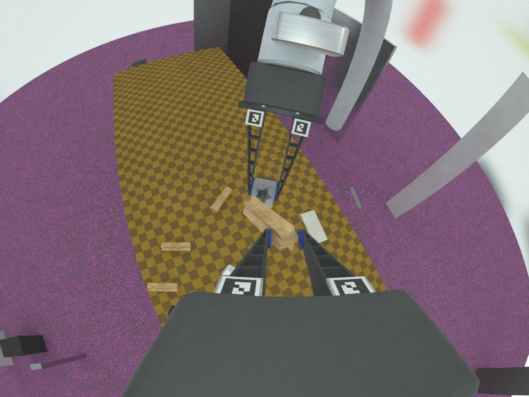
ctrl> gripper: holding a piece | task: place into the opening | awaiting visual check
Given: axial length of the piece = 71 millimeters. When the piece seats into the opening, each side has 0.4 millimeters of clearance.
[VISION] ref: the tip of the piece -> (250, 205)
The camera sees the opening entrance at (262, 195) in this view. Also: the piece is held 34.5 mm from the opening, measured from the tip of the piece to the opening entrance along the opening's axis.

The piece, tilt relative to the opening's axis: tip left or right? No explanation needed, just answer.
left

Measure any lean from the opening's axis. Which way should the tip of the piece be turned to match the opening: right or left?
Right

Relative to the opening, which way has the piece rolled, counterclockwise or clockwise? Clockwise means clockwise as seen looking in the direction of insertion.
counterclockwise

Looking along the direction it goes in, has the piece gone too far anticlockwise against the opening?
Yes

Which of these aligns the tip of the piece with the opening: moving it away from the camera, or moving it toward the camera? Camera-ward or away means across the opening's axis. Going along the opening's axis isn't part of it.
toward

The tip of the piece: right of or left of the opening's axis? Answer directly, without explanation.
left

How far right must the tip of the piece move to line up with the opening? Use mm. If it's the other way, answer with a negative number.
+8.8

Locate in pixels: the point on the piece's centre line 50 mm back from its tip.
(275, 227)

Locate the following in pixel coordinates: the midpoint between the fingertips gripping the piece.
(284, 233)

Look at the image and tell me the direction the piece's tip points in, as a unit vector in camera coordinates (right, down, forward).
[-0.44, -0.32, 0.84]

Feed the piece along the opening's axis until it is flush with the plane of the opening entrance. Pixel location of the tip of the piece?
(254, 196)
